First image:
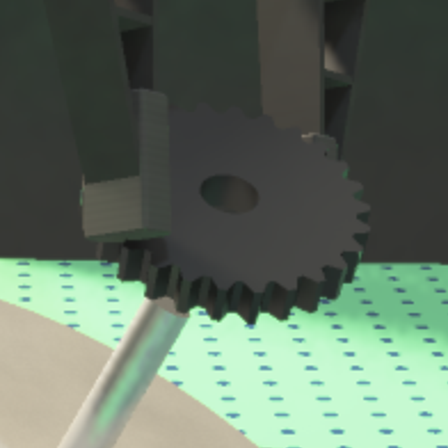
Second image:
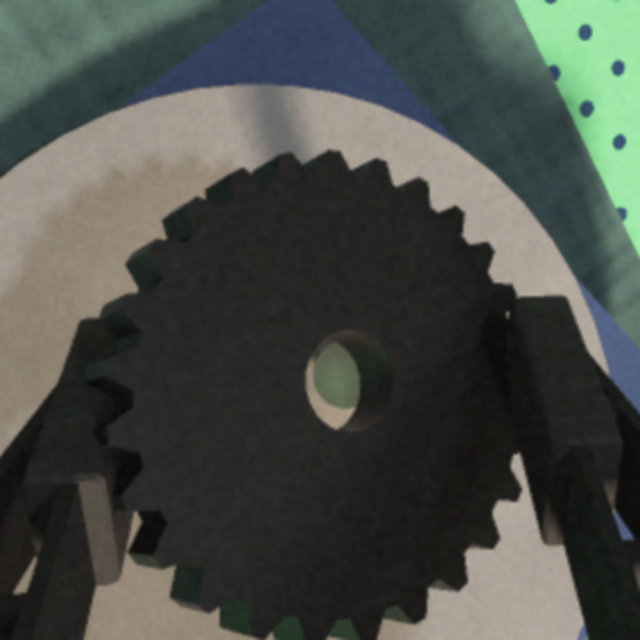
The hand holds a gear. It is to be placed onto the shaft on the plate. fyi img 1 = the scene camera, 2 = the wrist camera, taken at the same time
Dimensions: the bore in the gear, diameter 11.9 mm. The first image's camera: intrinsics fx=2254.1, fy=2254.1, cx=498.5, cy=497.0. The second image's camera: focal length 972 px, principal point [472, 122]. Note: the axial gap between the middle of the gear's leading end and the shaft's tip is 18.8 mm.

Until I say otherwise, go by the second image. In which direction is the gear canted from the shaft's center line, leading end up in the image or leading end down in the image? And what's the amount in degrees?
down, 5°
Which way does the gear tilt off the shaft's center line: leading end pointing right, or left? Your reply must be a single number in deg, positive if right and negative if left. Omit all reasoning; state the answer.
-28
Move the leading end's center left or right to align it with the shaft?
right
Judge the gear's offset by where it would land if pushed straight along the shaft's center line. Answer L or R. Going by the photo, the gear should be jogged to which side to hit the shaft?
R
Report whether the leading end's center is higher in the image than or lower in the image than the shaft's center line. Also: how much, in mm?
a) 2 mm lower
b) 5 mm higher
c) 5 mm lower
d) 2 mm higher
a
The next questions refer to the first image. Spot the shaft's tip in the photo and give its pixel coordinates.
[169, 304]
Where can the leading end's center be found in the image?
[222, 225]
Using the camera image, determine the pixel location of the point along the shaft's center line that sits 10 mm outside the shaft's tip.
[193, 263]
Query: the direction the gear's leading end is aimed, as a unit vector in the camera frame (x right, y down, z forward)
[-0.25, 0.67, 0.69]
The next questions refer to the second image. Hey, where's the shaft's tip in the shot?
[346, 374]
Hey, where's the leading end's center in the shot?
[318, 385]
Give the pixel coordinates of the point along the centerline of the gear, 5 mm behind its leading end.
[337, 382]
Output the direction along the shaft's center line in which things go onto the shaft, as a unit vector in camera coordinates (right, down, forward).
[-0.14, 0.26, 0.96]
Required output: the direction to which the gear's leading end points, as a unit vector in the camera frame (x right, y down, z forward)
[-0.58, 0.29, 0.76]
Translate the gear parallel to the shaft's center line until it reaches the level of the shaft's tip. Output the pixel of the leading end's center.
[320, 385]
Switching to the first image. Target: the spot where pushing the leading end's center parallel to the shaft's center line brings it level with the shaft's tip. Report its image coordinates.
[177, 302]
